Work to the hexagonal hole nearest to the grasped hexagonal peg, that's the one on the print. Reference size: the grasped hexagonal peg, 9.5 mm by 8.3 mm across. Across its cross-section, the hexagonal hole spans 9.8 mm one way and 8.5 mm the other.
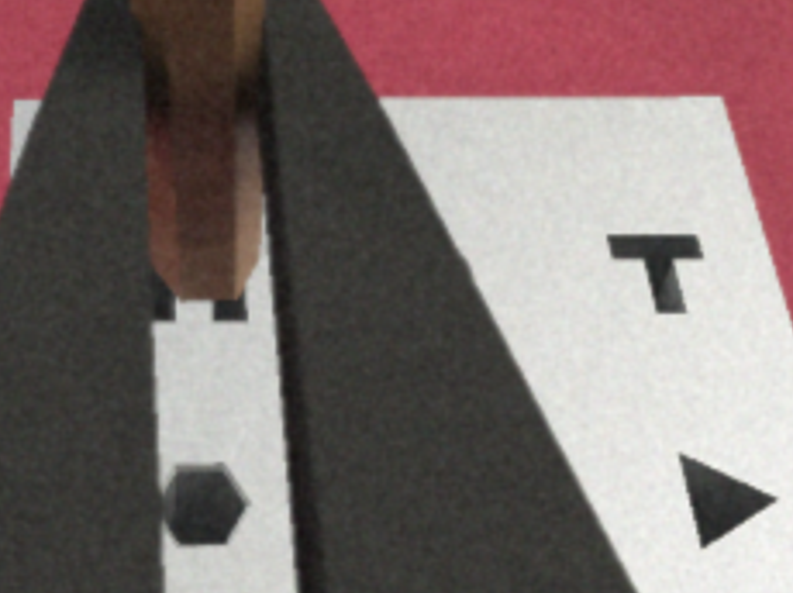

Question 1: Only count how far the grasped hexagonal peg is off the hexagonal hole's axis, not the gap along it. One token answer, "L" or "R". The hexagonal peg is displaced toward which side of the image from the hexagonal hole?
L
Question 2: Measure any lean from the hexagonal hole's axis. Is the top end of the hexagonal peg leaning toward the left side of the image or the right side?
Left side
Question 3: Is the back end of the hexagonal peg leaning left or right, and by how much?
Left, 3°
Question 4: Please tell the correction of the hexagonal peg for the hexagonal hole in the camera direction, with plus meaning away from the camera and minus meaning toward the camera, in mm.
-1 mm
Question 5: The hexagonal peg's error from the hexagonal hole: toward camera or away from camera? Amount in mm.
Away from camera, 1 mm.
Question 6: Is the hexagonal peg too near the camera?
No
